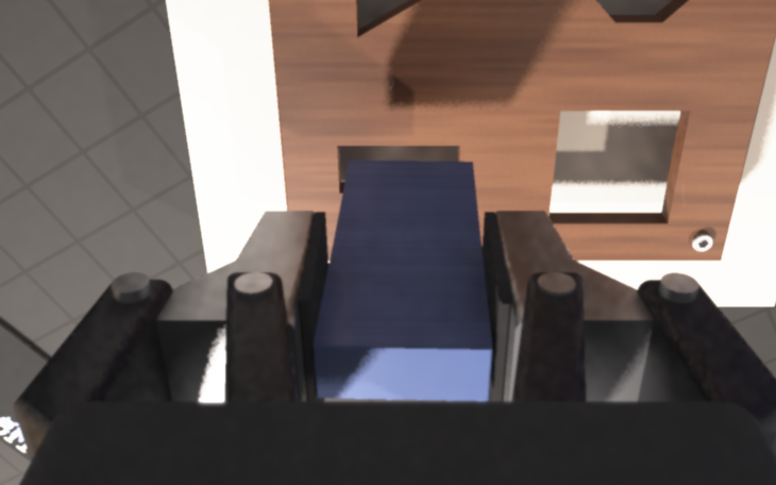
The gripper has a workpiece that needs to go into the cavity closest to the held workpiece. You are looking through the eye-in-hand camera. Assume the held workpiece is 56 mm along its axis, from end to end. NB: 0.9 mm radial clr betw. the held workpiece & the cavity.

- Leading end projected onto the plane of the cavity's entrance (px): (410, 153)
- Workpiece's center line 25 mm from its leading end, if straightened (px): (411, 250)
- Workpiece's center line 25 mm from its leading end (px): (407, 250)
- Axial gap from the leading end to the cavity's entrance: 12.7 mm
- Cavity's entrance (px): (398, 169)

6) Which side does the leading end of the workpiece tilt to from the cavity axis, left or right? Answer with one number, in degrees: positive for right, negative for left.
1
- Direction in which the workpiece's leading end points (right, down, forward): [0.03, -0.53, 0.85]
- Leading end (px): (410, 182)

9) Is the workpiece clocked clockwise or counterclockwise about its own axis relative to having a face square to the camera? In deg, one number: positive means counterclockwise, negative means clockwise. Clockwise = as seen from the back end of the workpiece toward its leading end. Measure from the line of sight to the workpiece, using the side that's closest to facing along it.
2

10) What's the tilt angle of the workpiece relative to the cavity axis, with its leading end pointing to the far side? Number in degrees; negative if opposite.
0
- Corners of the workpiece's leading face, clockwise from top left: (349, 159), (472, 161), (470, 203), (351, 202)

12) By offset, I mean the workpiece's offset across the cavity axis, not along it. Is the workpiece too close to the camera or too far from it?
Too close

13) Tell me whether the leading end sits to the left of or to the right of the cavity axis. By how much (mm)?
Right, 2.4 mm

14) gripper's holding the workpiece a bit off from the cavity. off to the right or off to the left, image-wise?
to the right
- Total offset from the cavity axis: 4.3 mm
